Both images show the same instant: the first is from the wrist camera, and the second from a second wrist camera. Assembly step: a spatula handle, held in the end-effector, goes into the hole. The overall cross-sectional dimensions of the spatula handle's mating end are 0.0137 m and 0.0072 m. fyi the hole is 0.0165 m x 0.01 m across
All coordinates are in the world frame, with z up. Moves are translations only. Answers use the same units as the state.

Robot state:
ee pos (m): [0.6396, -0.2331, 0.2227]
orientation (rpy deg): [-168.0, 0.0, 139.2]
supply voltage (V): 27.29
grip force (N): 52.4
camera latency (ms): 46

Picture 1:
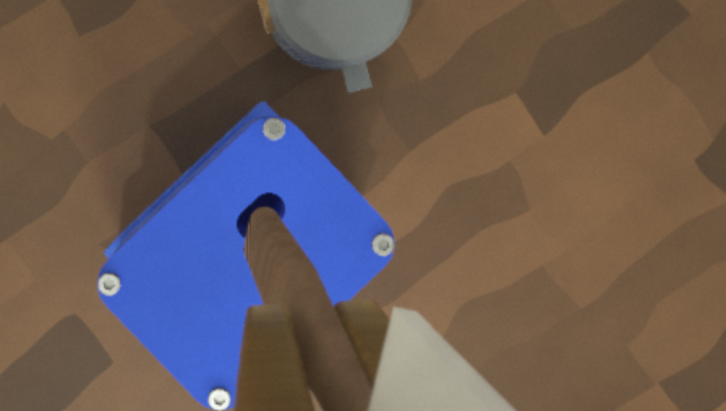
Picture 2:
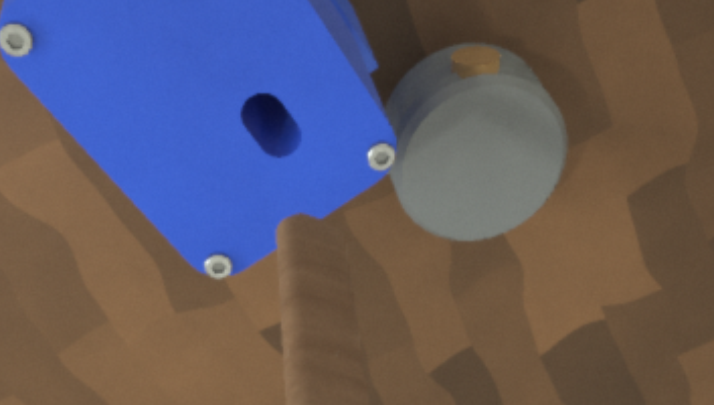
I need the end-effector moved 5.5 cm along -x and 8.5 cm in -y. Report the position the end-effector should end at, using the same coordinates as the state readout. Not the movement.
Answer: [0.5846, -0.3181, 0.2227]
